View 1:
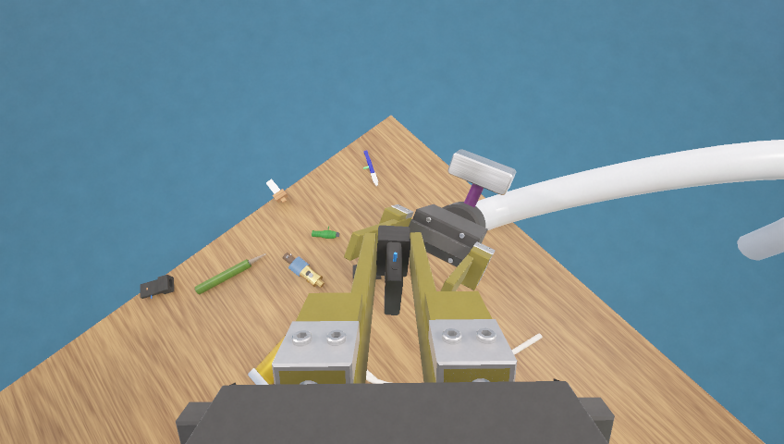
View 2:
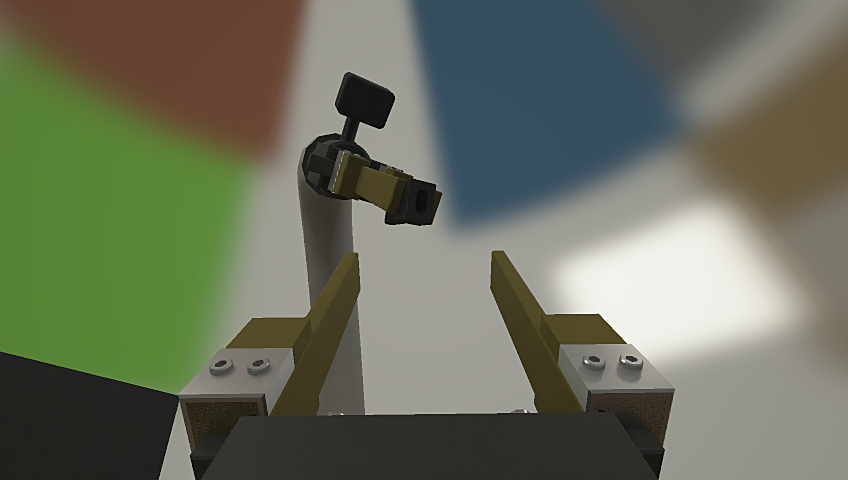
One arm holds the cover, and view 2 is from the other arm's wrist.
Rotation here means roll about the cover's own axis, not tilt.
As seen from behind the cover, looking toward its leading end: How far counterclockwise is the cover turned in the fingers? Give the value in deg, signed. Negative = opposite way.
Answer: -4.7
